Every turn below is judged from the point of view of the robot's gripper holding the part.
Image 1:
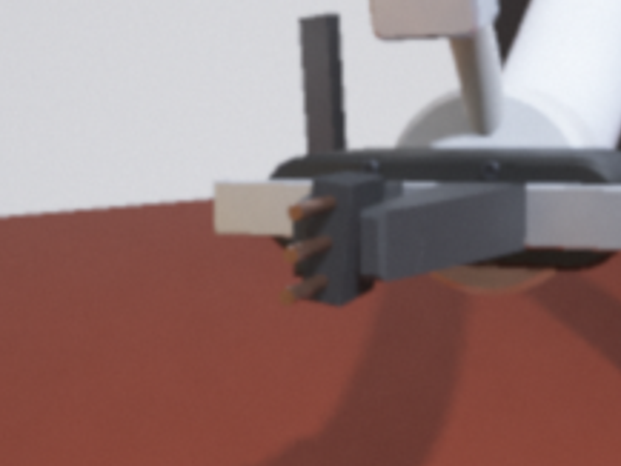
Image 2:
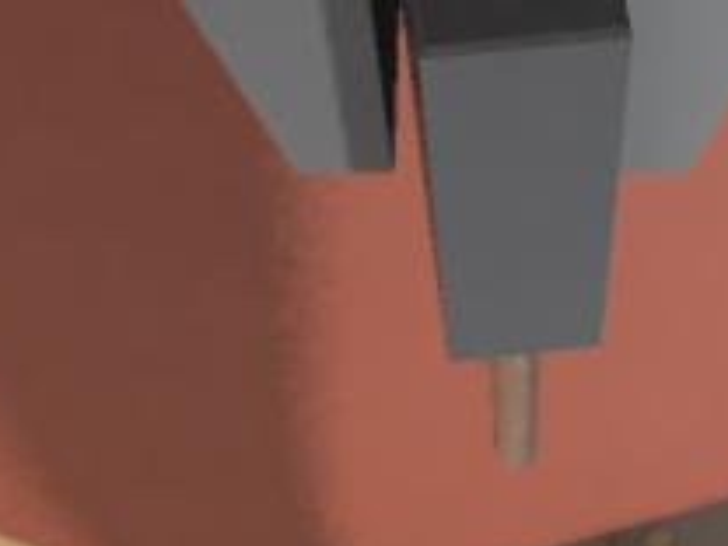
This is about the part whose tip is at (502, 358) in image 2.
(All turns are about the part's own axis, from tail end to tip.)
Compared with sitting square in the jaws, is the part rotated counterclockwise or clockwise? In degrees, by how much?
7.5° counterclockwise
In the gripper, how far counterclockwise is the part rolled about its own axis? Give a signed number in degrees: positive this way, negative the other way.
7.5
